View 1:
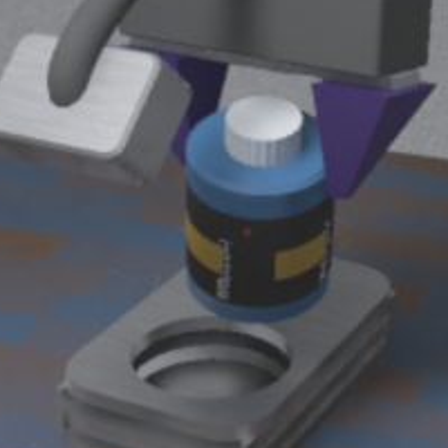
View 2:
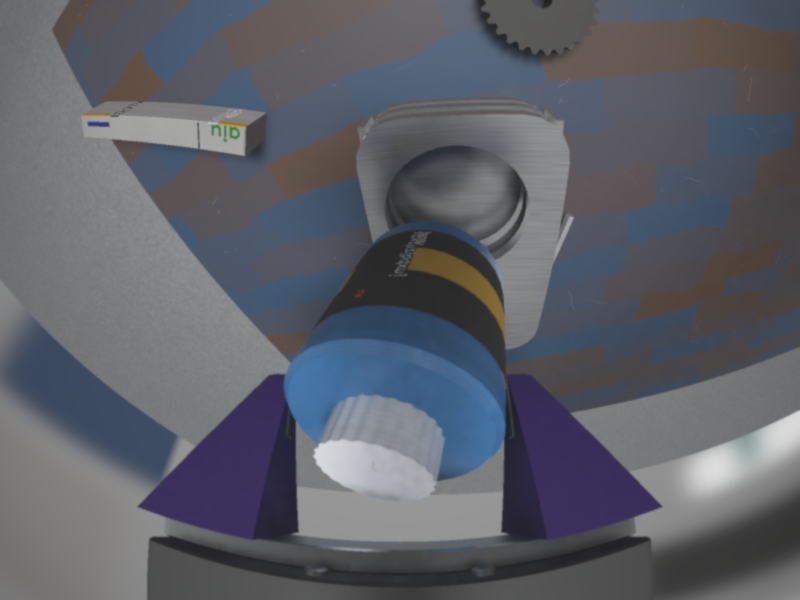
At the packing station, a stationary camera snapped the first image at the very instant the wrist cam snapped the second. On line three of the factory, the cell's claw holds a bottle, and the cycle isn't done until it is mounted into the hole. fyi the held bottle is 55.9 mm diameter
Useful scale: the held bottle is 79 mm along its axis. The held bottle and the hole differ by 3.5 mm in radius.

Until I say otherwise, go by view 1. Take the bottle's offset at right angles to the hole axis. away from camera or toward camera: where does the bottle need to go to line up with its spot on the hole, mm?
toward camera, 6.4 mm

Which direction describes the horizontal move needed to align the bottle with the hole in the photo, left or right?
Left

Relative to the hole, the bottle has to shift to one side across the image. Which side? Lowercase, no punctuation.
left

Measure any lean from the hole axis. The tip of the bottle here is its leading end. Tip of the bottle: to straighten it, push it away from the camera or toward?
Toward

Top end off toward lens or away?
toward
